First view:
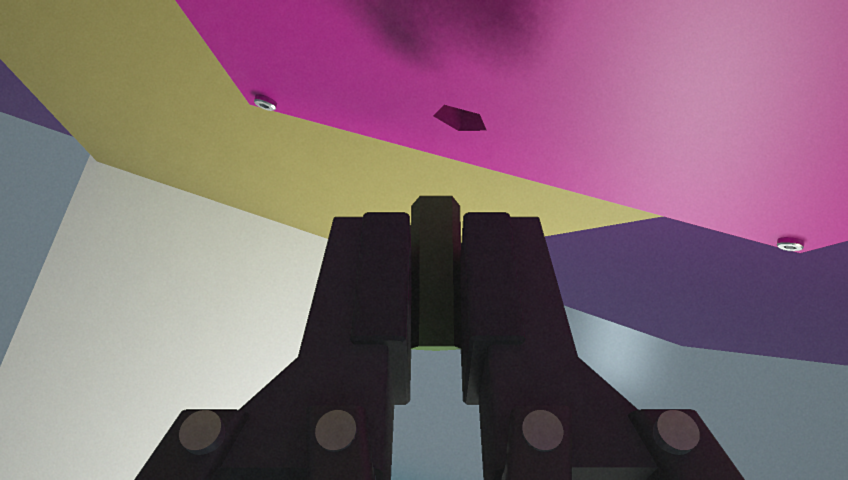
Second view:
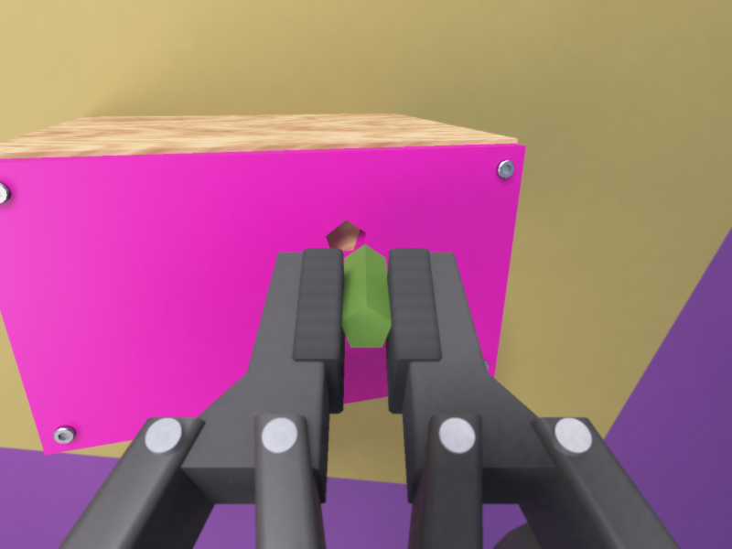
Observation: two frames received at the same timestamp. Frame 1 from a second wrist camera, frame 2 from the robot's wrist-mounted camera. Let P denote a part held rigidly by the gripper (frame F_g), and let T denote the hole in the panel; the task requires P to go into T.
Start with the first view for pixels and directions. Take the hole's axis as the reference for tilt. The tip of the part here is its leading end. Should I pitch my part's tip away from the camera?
No.
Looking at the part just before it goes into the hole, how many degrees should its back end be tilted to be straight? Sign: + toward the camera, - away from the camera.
-6°
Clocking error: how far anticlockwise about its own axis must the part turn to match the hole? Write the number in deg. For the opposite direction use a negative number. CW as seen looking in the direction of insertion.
-1
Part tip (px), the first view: (435, 203)
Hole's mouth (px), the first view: (460, 119)
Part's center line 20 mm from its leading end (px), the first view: (436, 319)
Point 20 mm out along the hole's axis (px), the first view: (430, 225)
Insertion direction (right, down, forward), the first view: [0.27, -0.94, 0.19]
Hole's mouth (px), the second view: (346, 241)
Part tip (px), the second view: (365, 263)
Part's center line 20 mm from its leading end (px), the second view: (366, 314)
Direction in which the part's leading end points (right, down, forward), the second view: [0.00, -0.46, 0.89]
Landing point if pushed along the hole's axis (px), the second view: (346, 240)
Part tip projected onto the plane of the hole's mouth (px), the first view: (459, 119)
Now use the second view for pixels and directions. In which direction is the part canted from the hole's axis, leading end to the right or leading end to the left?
Right
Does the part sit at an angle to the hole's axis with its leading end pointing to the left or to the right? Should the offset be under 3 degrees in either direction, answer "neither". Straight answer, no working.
Right
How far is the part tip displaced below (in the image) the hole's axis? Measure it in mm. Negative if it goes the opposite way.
-0.1
